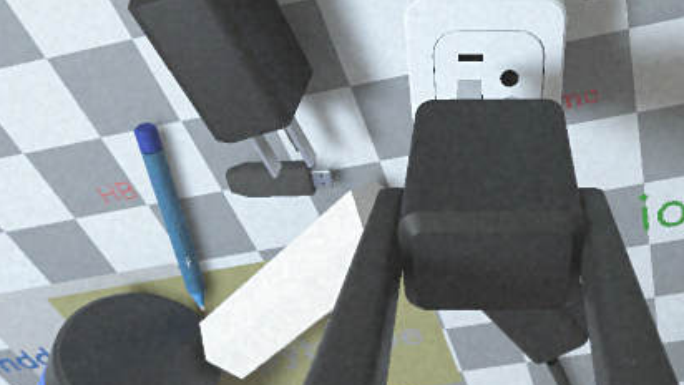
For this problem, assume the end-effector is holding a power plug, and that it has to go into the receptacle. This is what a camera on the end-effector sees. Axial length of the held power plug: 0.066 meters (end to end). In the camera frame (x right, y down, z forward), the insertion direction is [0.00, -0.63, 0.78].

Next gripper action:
It's lined up and straight, so slide it straight in.
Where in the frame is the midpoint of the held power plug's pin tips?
(489, 102)
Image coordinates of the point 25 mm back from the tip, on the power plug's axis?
(490, 154)
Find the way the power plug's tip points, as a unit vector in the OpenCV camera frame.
[-0.01, -0.63, 0.78]
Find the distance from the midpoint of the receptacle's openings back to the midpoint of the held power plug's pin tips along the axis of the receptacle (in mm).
14.2 mm
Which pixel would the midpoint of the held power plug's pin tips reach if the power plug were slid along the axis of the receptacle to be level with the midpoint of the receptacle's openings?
(489, 77)
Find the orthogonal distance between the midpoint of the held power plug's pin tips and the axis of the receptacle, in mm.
0.2 mm
